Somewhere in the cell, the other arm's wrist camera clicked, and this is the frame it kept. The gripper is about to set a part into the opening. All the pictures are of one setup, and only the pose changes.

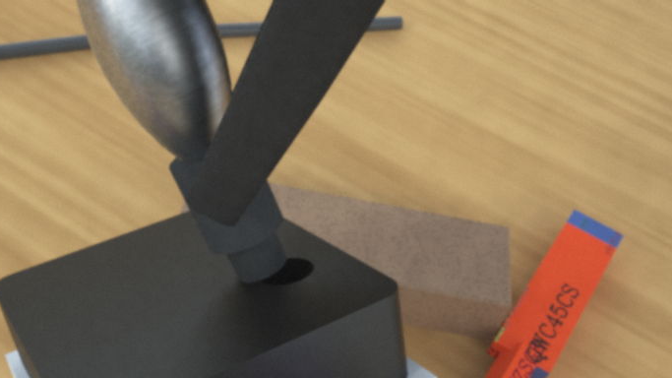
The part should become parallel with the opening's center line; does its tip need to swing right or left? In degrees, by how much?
Left, 12°
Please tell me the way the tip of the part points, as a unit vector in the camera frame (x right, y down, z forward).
[0.36, 0.81, 0.46]
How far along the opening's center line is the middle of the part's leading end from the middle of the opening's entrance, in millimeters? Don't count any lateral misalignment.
1.0 mm

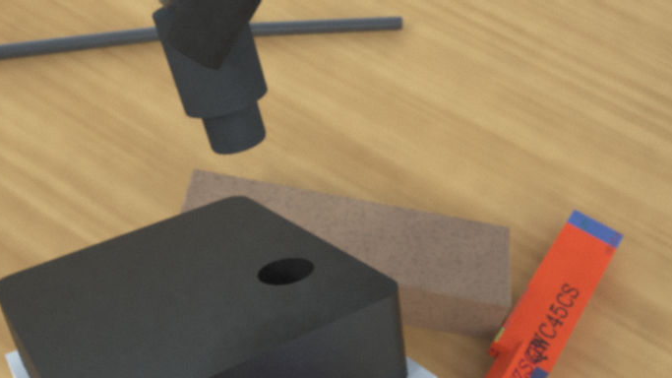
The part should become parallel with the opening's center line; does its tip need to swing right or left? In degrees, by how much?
Left, 6°
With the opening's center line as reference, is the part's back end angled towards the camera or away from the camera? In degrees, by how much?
Towards, 3°
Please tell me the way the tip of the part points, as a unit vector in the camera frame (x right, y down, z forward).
[0.25, 0.82, 0.52]
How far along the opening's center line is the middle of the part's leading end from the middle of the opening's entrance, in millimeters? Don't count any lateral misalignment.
19.5 mm

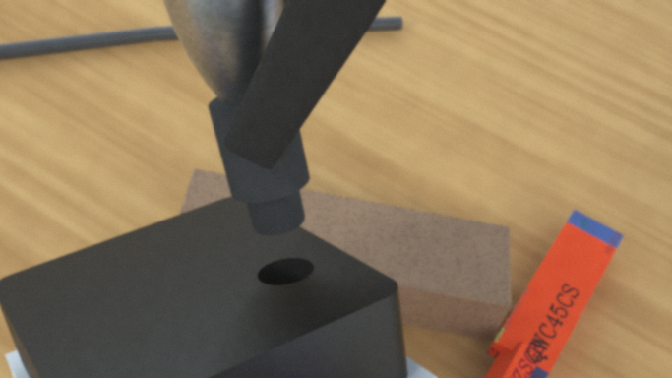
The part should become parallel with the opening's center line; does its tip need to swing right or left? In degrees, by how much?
Left, 3°
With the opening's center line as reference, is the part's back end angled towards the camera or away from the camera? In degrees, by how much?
Towards, 1°
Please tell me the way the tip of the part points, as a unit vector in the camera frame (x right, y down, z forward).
[0.20, 0.85, 0.49]
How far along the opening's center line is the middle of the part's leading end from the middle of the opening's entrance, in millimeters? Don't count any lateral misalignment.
6.1 mm

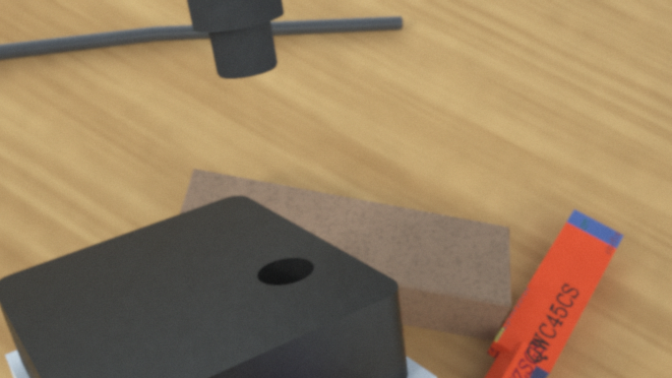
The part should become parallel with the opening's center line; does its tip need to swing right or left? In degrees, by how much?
0°
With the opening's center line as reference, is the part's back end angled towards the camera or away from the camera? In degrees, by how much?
0°
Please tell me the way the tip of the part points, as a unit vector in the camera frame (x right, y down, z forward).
[0.16, 0.87, 0.47]
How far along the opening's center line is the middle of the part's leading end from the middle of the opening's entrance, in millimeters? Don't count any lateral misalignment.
29.6 mm

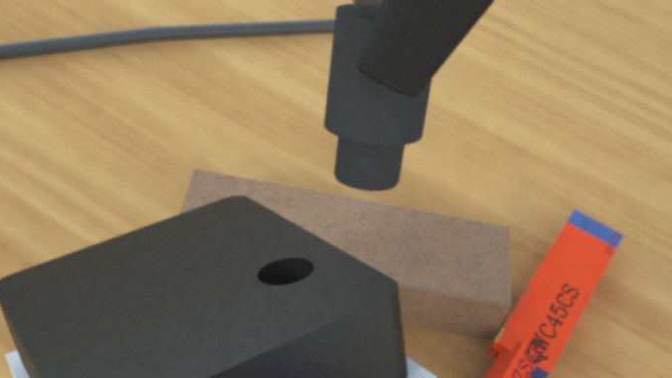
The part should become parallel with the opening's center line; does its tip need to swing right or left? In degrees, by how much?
Right, 14°
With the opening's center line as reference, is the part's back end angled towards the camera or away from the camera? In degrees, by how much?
Towards, 1°
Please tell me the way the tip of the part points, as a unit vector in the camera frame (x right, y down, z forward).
[-0.09, 0.88, 0.47]
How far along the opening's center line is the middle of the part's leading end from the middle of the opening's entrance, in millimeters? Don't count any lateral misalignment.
17.3 mm

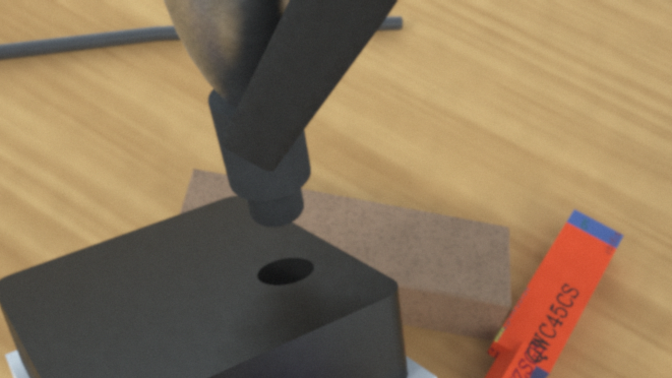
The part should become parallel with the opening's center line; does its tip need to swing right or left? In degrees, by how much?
Left, 1°
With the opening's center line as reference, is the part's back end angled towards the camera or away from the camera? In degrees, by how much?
Towards, 15°
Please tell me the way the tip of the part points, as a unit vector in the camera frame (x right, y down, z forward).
[0.15, 0.72, 0.68]
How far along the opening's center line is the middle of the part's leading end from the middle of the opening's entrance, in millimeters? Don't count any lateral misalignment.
8.6 mm

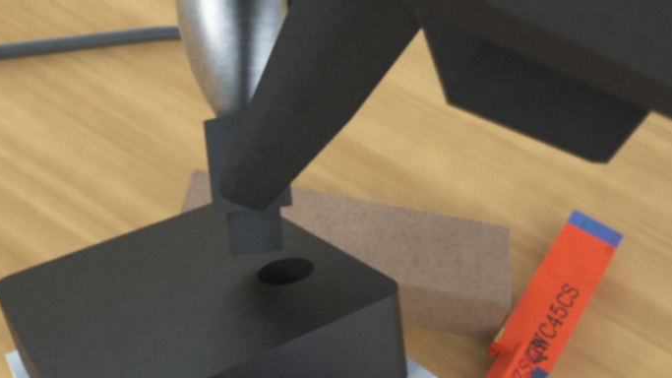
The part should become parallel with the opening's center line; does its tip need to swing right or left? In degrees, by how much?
Right, 5°
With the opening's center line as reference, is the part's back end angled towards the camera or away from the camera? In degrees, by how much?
Away, 20°
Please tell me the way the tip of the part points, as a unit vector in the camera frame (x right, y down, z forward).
[0.10, 0.99, 0.13]
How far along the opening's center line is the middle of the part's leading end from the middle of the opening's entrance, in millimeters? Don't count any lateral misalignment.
3.3 mm

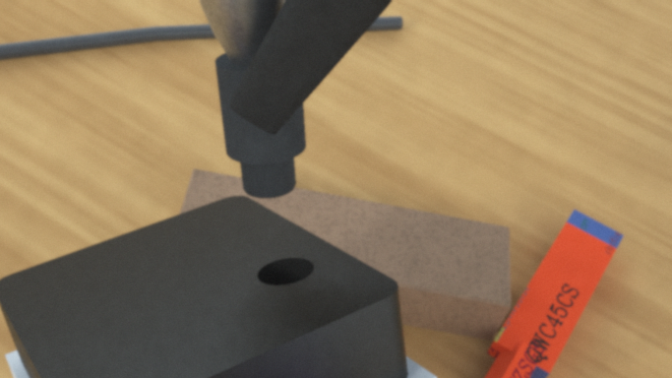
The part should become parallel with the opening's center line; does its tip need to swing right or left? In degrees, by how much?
Right, 5°
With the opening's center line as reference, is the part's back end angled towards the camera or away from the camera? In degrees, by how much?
Towards, 5°
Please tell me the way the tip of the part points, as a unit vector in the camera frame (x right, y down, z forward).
[0.07, 0.84, 0.53]
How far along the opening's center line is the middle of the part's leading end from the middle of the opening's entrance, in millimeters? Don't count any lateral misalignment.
10.6 mm
